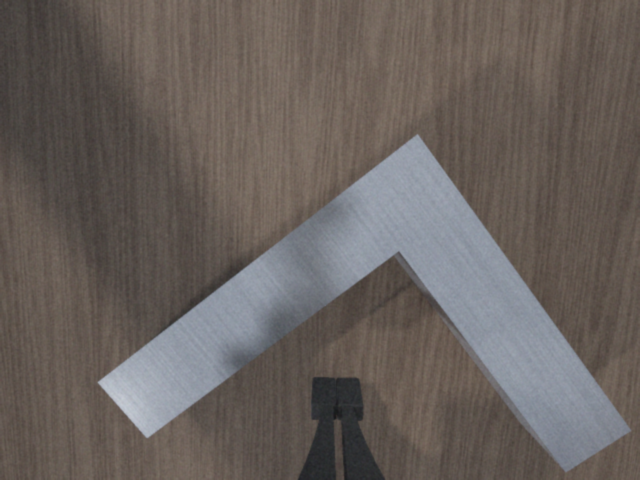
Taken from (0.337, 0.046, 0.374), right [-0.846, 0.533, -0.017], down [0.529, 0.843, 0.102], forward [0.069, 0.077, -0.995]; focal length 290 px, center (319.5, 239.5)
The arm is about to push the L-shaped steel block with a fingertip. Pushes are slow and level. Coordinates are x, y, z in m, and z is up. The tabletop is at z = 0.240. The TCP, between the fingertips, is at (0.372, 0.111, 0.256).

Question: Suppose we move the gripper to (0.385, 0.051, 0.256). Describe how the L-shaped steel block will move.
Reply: It slides, and turns clockwise by about 20° (seen from above).

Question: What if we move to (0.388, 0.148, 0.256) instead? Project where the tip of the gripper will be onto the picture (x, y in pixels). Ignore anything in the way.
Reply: (349, 469)

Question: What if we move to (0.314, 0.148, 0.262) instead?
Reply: (508, 395)
